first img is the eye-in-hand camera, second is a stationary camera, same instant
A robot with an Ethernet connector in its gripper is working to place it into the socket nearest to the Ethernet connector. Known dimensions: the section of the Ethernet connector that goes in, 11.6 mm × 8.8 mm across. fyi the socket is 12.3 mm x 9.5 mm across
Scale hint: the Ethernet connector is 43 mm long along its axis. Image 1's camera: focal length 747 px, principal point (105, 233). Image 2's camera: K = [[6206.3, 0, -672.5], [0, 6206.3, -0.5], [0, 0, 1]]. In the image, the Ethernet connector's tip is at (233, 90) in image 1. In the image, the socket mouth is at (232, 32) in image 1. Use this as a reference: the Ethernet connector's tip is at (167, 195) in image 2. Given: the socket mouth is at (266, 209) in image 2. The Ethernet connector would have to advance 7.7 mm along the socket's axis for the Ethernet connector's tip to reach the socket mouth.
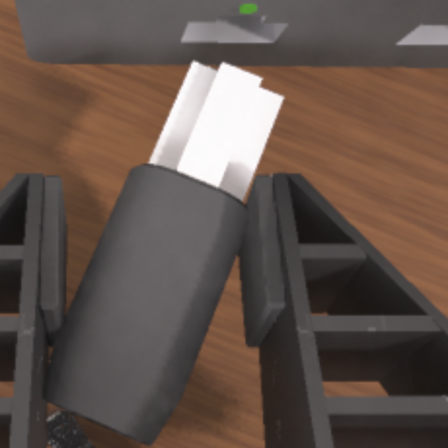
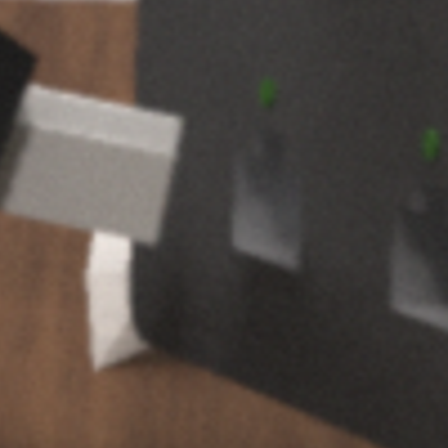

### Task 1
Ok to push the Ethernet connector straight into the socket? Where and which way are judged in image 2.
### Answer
No. Tilt the Ethernet connector's back end 14° toward the bottom of the picture and 22° toward the viewer, pivoting on its tip. Roll it 2° clockwise, as seen from its back end. Move the Ethernet connector 1.2 mm toward the bottom of the picture. Then push it straight in.
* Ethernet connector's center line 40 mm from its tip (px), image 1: (107, 392)
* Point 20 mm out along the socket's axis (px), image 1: (234, 189)
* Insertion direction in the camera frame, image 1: [0.00, -1.00, 0.08]
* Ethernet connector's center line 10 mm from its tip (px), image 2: (33, 165)
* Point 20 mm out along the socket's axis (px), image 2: (9, 214)
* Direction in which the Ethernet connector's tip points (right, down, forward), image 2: [0.97, 0.21, -0.14]
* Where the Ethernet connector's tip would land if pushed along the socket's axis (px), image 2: (265, 193)
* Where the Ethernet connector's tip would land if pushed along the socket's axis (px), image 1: (232, 29)

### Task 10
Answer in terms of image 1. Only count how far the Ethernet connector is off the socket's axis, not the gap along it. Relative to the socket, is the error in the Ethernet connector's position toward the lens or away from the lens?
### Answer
Toward the lens

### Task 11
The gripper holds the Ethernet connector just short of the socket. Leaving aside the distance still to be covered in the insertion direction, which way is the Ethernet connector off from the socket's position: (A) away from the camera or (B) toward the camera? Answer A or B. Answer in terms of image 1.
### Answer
B
